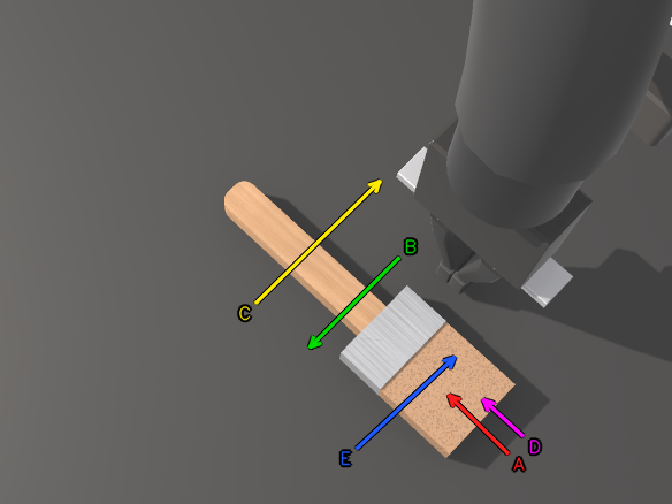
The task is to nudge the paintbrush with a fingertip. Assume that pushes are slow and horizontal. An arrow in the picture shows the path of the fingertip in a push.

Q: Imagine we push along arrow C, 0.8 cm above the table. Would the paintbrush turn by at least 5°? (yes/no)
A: yes
